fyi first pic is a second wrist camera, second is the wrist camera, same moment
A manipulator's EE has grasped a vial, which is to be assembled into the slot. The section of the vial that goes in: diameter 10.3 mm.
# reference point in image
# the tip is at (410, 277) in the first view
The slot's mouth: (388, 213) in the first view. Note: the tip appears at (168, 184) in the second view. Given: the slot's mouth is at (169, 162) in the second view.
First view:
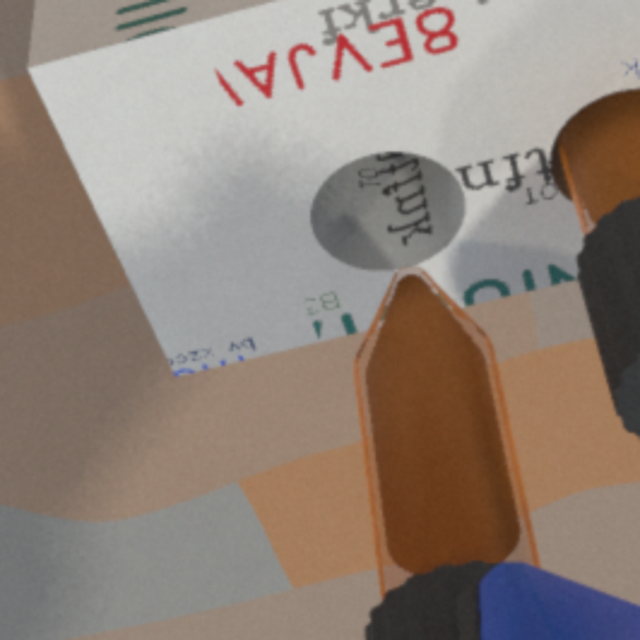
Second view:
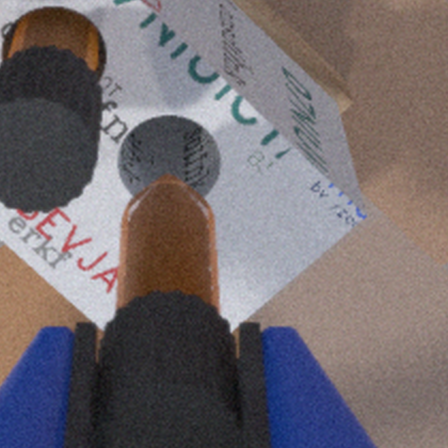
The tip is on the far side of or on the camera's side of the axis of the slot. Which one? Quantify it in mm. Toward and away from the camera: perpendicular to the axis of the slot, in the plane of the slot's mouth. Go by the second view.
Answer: 1.0 mm to the camera's side
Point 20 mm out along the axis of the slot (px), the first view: (417, 396)
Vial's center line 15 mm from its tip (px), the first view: (434, 423)
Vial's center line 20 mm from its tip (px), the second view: (168, 280)
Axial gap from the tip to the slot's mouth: 7.2 mm
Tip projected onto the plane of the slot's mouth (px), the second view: (168, 154)
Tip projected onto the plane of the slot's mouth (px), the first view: (399, 216)
